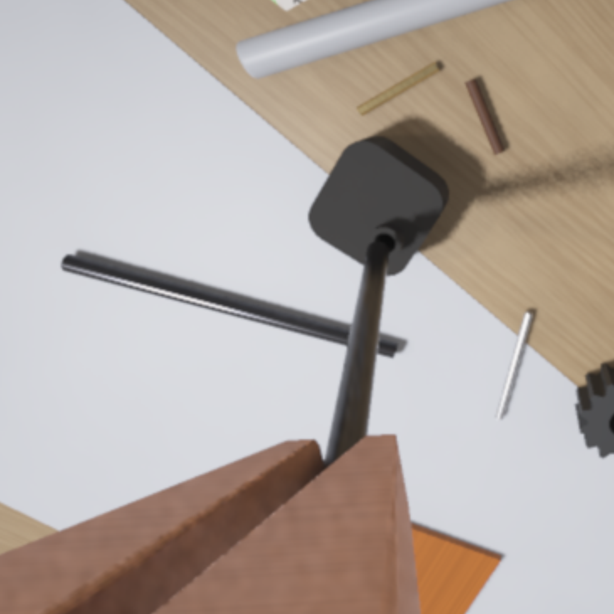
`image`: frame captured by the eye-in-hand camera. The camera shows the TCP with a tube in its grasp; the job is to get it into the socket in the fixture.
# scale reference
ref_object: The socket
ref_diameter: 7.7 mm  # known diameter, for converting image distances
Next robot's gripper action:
Tilt the tube's rear end 7° left and 7° up in the image, pivoting on its tip. Then guide it straight in.

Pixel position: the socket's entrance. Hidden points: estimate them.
[384, 243]

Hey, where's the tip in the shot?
[378, 251]

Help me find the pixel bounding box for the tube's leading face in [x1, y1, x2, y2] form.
[366, 241, 389, 261]

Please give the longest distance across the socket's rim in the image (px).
23 px

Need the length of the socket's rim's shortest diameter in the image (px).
20 px

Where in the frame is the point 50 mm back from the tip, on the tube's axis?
[367, 319]

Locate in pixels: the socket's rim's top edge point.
[383, 232]

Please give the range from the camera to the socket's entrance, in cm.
23.1 cm

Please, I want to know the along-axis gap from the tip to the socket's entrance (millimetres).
11.5 mm

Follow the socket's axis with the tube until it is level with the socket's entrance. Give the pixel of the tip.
[384, 243]
